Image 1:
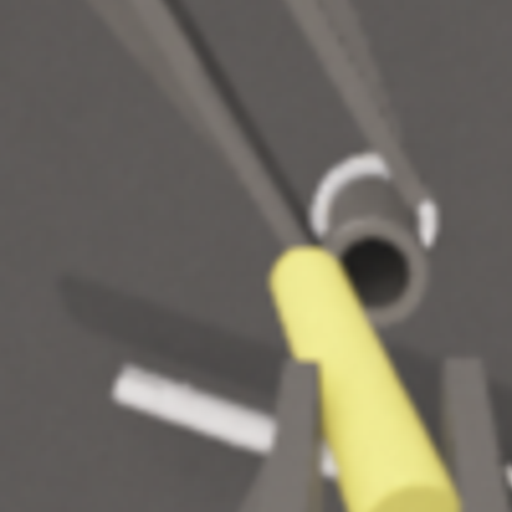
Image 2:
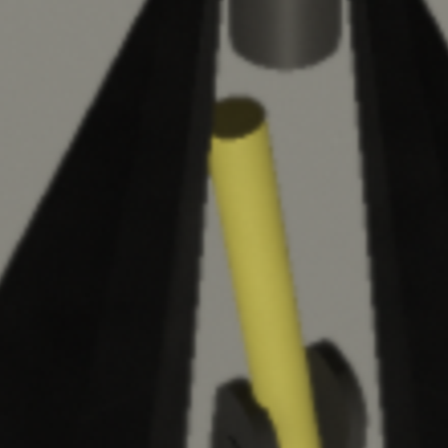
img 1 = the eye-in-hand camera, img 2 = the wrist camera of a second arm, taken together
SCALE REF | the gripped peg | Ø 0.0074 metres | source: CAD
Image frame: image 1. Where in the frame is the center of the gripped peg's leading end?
x=307, y=282

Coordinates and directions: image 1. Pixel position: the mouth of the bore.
x=372, y=273

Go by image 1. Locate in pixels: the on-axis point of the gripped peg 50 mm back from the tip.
x=368, y=424

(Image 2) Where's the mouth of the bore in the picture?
x=285, y=40

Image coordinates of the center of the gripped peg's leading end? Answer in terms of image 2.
x=233, y=117

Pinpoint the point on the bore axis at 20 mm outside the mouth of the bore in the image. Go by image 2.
x=285, y=182

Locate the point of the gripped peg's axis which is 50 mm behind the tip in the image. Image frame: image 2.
x=286, y=412

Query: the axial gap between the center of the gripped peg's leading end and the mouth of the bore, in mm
7.4 mm

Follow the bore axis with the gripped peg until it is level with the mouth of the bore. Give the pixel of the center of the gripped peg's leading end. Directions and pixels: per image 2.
x=232, y=61

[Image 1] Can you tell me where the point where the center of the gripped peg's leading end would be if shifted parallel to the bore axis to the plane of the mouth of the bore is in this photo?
x=310, y=267

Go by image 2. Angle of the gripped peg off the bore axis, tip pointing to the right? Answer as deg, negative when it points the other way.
-6.8

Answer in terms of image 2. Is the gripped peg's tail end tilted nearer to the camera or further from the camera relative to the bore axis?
Further

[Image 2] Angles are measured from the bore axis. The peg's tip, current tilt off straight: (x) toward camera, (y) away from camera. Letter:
x

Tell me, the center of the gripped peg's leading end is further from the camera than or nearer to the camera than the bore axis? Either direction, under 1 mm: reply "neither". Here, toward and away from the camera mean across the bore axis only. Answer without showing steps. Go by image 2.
Nearer

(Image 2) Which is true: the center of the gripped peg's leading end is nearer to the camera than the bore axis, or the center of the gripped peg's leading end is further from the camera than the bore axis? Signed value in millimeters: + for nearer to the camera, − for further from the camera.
4.0
